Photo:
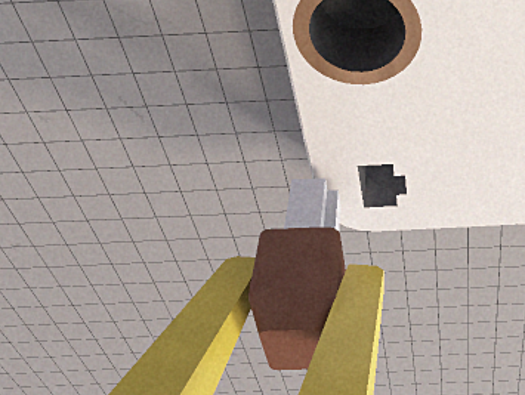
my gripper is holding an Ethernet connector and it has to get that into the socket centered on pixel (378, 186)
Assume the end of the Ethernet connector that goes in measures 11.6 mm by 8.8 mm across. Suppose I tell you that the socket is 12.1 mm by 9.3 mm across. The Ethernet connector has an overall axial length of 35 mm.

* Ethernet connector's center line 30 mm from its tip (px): (297, 325)
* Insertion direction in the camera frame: [-0.02, -0.68, 0.73]
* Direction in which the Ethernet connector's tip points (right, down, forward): [-0.03, -0.69, 0.73]
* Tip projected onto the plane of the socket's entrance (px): (313, 189)

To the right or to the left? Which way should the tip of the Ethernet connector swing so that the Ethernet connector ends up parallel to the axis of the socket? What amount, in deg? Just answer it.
0°

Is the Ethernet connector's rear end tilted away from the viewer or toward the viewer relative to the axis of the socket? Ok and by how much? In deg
0°

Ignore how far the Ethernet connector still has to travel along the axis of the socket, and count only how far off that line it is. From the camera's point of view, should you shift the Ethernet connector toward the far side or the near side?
The near side

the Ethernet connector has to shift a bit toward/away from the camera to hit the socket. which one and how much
toward, 2.5 mm

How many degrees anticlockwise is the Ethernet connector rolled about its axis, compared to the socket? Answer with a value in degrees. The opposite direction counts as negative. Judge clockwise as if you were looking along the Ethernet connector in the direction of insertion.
-2

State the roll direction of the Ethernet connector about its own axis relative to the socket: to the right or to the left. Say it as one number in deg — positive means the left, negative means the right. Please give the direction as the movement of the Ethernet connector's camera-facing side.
-2

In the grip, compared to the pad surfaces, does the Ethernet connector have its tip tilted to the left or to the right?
Left
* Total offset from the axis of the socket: 13.2 mm
